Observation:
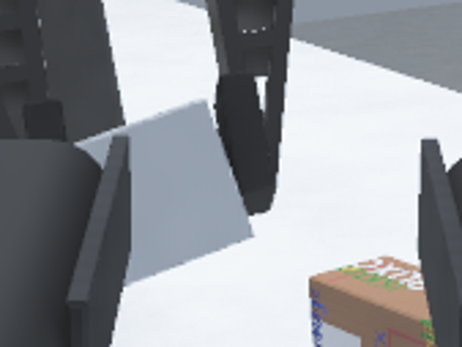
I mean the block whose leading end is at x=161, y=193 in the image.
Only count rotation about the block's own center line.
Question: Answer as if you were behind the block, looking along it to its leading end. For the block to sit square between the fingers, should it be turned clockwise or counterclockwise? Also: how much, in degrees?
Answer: counterclockwise, 11.6°
